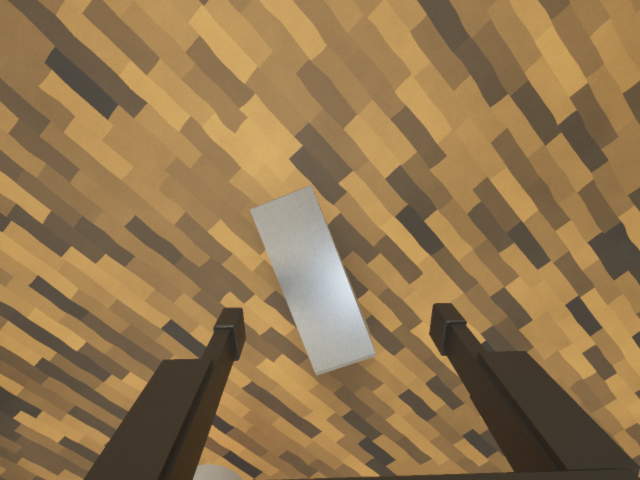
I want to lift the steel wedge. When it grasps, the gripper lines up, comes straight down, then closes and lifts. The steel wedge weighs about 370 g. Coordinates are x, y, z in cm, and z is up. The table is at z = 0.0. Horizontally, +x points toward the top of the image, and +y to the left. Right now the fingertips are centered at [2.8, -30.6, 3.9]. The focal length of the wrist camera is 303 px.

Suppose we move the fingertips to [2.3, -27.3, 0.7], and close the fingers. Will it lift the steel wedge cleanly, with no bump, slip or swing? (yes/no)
no

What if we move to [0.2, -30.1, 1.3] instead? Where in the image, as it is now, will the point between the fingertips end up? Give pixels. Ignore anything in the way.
[324, 333]

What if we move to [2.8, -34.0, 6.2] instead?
[431, 354]
